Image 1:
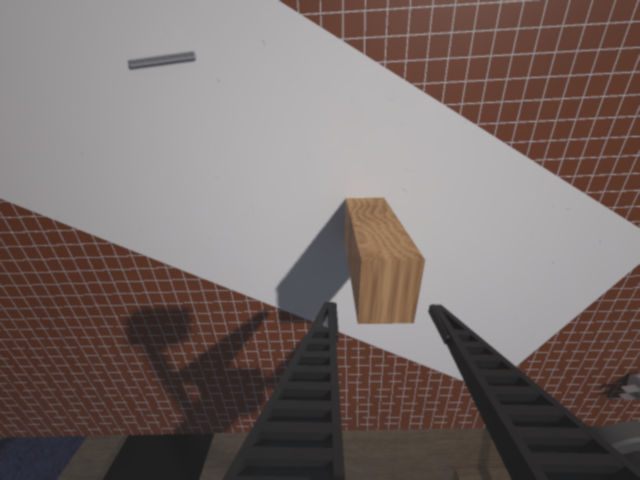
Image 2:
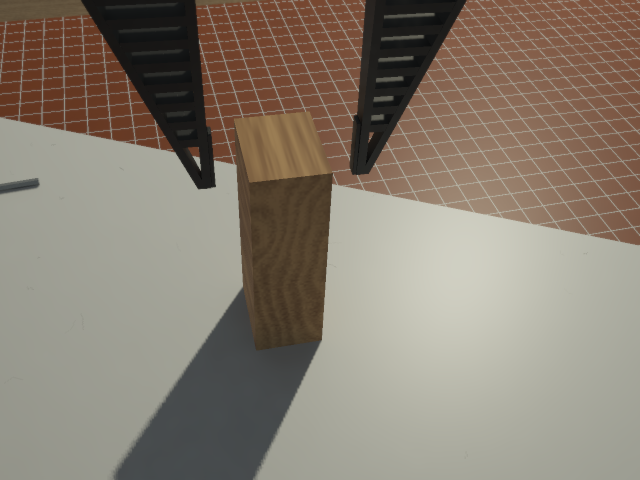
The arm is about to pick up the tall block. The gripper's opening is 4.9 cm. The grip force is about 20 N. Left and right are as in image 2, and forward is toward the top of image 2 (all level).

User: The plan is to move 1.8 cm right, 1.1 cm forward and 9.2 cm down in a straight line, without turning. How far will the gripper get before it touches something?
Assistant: About 5.2 cm
